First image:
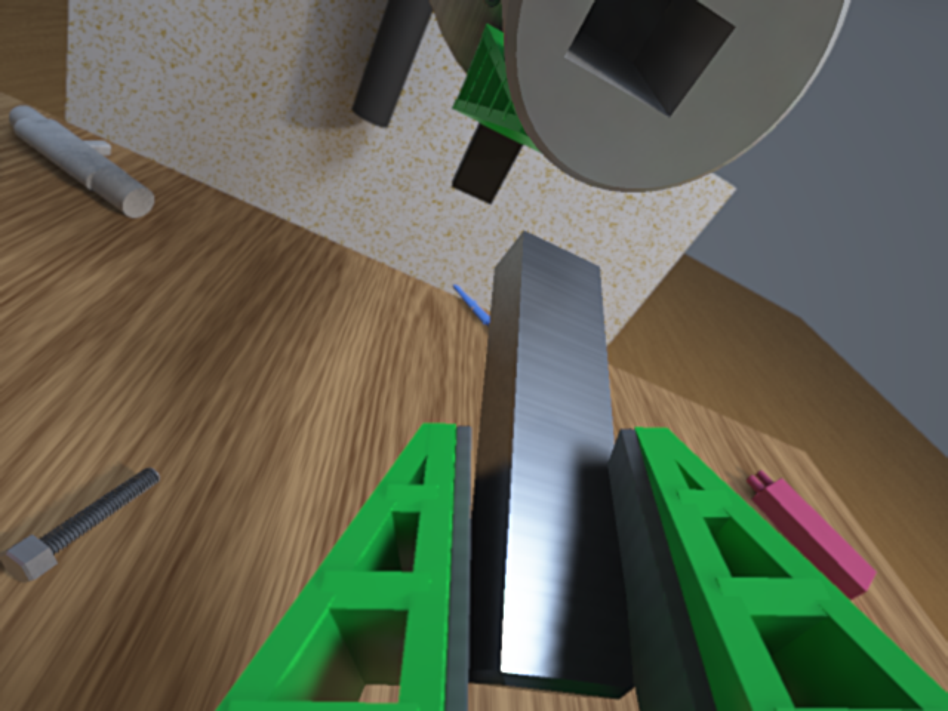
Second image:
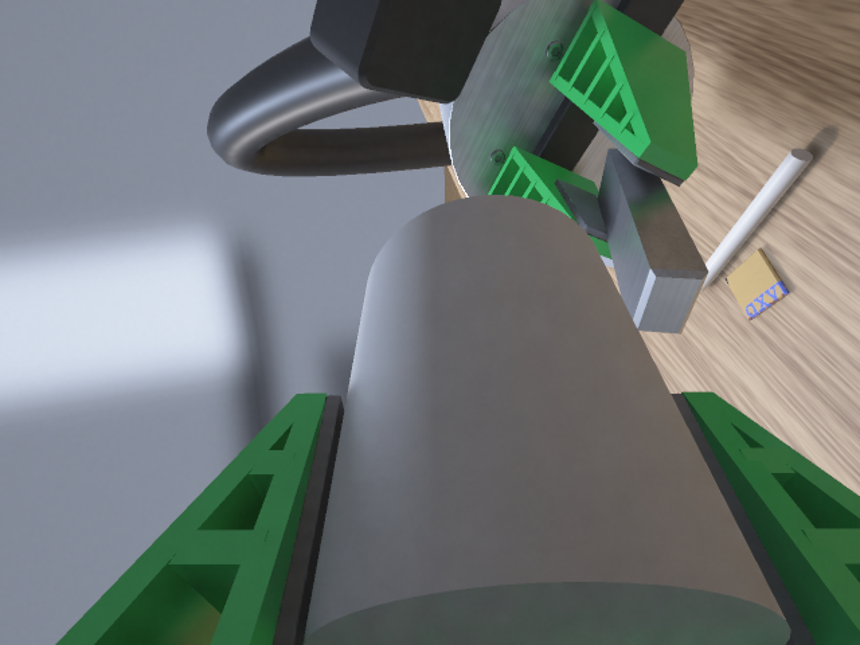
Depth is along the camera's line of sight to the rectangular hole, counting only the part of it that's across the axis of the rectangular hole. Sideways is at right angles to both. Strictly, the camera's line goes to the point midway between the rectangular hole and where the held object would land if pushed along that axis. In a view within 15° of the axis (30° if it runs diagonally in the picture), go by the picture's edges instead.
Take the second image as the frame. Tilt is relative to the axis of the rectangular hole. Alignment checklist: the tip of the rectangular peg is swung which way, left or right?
left

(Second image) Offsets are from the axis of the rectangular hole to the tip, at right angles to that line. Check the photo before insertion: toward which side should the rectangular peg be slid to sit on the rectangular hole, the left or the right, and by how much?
The left, 26.1 mm

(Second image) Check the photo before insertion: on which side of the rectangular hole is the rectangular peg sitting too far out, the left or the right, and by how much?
The right, 26.1 mm

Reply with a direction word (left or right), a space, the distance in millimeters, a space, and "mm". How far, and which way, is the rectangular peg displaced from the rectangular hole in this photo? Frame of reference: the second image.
right 26.1 mm

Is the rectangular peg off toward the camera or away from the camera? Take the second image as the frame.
away from the camera

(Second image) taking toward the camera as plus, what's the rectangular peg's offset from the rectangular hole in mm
-19.9 mm

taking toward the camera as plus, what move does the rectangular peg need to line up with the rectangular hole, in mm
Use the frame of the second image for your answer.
+19.9 mm

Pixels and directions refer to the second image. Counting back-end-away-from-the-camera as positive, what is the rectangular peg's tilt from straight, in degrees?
5 degrees
